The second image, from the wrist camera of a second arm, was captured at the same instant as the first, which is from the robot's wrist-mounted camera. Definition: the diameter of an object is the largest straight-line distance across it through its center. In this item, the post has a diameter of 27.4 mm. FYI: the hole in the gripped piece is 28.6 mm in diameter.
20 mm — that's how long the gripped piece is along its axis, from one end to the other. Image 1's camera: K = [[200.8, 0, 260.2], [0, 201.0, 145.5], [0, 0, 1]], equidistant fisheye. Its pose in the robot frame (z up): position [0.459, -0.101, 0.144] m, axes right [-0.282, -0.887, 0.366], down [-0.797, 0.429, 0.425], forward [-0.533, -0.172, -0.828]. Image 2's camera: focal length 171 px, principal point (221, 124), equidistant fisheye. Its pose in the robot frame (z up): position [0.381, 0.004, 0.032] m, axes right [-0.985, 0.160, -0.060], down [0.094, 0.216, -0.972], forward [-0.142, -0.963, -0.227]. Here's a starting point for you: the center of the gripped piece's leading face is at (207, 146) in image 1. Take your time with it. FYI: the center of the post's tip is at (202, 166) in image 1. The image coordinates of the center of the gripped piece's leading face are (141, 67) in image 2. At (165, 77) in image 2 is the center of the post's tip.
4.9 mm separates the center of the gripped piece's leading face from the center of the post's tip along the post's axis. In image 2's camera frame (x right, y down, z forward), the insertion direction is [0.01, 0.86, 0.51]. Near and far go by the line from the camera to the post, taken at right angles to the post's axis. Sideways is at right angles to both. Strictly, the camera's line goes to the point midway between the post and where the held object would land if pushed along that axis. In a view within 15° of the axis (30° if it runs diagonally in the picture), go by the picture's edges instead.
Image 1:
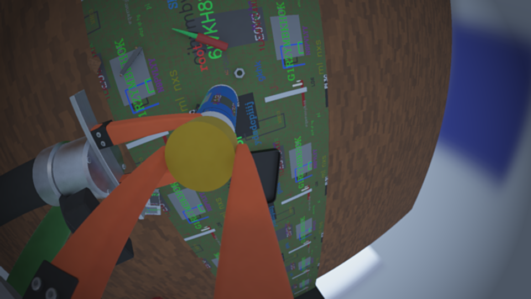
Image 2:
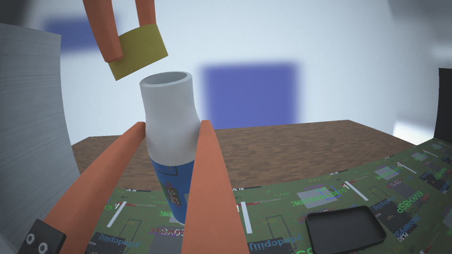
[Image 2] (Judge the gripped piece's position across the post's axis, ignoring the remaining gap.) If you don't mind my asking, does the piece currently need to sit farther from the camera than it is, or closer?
closer
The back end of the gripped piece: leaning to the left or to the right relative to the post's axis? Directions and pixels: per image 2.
left
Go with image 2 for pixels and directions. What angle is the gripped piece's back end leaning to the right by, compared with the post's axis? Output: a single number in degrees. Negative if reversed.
-15
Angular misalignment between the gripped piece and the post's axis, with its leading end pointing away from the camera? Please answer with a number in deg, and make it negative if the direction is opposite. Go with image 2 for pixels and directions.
-7
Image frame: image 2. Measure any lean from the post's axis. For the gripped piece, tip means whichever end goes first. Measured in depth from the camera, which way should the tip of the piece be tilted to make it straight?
Away from the camera
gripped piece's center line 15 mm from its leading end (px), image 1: (201, 155)
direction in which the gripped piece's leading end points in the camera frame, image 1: [-0.05, -0.27, 0.96]
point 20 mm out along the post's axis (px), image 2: (161, 38)
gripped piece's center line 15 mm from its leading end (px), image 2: (132, 44)
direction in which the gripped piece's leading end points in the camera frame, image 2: [0.29, 0.82, 0.49]
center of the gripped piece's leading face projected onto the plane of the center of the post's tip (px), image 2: (143, 75)
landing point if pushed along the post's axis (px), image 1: (208, 141)
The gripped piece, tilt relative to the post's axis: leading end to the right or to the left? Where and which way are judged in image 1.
right
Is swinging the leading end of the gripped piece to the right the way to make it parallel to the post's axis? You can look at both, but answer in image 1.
no
